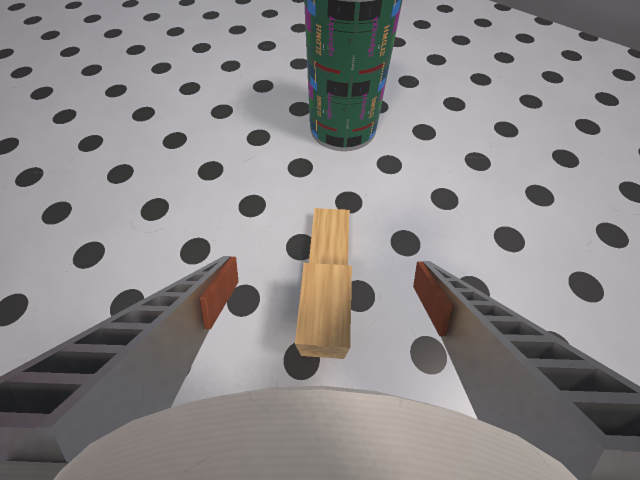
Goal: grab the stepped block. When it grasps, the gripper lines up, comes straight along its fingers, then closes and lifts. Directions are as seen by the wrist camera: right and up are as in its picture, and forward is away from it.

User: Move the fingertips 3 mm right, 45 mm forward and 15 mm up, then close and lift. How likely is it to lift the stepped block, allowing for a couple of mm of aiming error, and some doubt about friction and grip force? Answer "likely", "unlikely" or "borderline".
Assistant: unlikely

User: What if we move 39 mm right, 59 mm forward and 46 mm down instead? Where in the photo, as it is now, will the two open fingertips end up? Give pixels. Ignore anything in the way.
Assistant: (324, 330) and (445, 333)

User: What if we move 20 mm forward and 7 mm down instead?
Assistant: (248, 279) and (401, 283)

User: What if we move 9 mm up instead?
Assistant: (237, 248) and (414, 252)

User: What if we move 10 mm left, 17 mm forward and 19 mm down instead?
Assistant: (227, 303) and (383, 308)

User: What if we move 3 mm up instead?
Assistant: (237, 262) and (414, 267)

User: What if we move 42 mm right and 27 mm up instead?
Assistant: (331, 209) and (509, 212)

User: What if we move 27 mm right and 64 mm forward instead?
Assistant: (305, 259) and (422, 262)

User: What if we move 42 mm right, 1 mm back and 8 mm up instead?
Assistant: (332, 251) and (511, 255)
